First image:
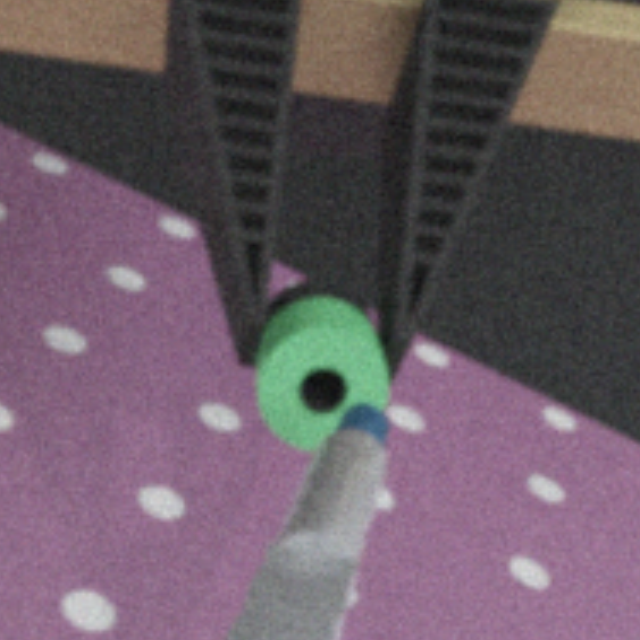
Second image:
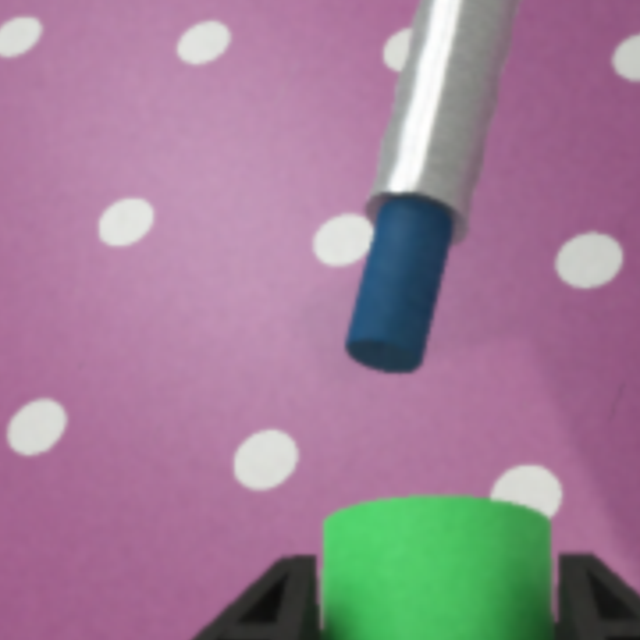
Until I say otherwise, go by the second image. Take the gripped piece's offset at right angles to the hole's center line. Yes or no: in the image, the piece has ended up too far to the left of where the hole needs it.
Yes
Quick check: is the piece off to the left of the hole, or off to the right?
It's off to the left.
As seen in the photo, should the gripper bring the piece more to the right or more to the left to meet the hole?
It should bring it more to the right.
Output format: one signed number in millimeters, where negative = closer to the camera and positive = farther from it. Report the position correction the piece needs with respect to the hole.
1
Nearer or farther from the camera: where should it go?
farther
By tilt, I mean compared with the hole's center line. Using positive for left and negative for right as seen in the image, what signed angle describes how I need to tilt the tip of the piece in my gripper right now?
-13°
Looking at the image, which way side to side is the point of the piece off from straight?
Left
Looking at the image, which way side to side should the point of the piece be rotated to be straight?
Right
